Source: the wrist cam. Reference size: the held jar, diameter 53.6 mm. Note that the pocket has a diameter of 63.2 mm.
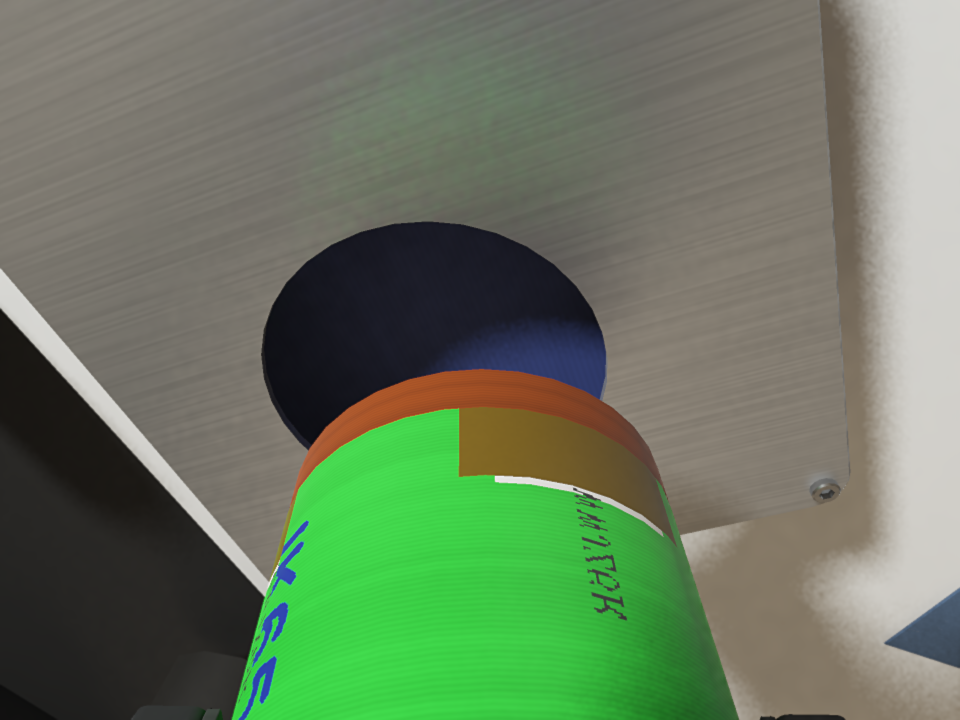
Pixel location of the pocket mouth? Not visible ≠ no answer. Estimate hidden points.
(434, 380)

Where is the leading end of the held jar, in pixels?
(478, 504)

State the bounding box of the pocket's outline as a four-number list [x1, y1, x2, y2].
[263, 222, 606, 499]

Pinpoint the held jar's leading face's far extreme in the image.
(469, 603)

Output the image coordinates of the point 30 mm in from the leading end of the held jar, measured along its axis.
(483, 700)

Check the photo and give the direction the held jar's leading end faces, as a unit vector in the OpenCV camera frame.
[-0.02, -0.59, 0.81]

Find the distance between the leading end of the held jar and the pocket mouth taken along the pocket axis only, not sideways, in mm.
29 mm

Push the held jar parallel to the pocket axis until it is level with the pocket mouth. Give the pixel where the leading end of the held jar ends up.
(481, 385)

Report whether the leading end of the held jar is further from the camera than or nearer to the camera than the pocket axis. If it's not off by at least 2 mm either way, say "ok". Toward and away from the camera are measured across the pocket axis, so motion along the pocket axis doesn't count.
ok

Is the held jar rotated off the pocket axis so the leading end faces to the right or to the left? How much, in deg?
Left, 2°

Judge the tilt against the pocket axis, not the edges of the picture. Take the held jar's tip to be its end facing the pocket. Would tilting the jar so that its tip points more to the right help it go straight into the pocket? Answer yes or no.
yes

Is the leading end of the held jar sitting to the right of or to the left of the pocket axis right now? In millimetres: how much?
Right, 9 mm

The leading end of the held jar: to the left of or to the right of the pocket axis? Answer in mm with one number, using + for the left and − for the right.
-9
